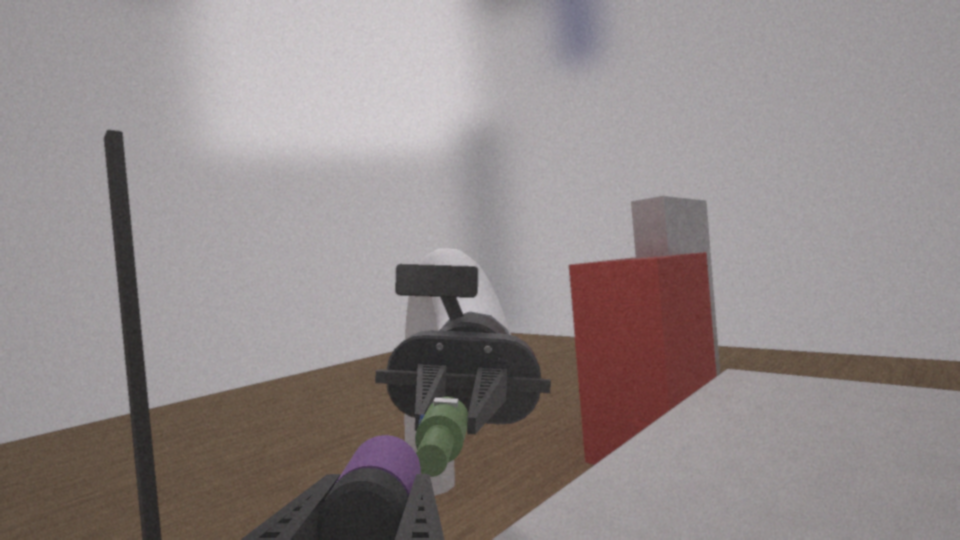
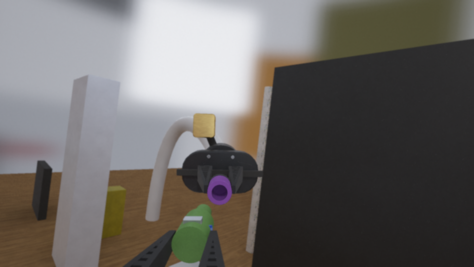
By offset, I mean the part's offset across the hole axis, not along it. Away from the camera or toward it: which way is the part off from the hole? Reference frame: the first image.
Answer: away
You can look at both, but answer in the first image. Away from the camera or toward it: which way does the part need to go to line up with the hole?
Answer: toward
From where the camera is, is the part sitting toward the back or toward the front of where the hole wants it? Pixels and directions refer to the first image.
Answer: back
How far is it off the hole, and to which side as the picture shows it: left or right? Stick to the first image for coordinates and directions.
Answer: 15 mm to the right
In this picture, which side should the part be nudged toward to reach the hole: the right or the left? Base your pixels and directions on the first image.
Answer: It should be nudged toward the left.
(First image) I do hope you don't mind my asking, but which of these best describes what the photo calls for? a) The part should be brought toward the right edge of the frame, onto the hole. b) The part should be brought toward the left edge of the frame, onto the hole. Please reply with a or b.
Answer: b
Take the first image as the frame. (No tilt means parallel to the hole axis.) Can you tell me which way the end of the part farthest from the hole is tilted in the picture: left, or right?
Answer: Right
